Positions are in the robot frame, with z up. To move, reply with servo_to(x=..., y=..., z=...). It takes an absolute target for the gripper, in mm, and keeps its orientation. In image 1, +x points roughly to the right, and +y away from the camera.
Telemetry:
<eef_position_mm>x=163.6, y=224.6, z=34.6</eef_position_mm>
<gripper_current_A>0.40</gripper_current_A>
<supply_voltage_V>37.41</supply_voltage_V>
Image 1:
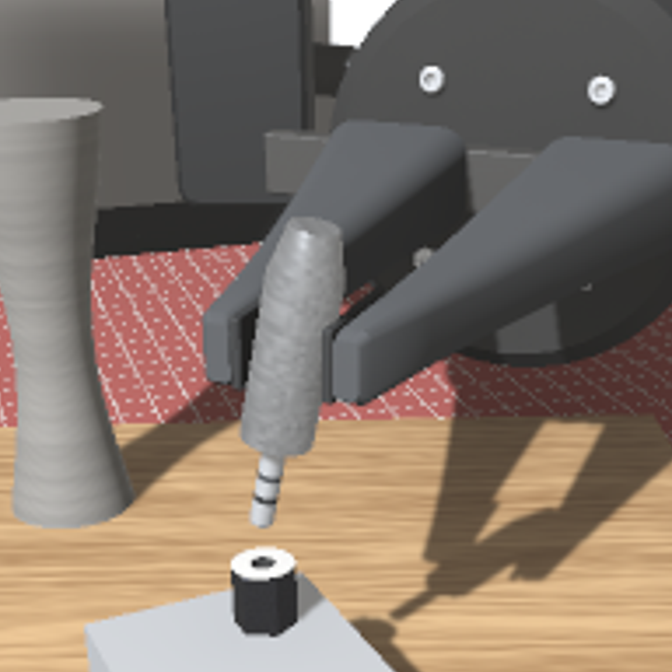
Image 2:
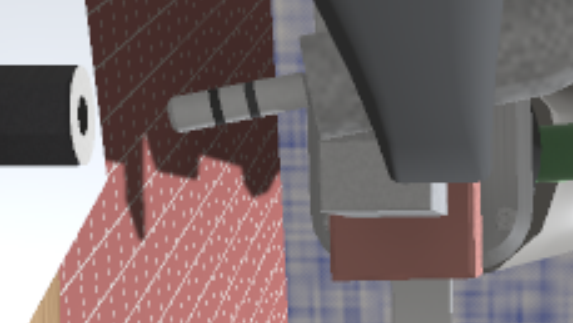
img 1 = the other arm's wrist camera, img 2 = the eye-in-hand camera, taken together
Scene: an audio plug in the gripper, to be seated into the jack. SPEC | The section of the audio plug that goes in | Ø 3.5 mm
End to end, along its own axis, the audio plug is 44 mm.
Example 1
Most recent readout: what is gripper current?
0.40 A
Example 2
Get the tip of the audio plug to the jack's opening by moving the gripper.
servo_to(x=163.1, y=227.3, z=26.6)
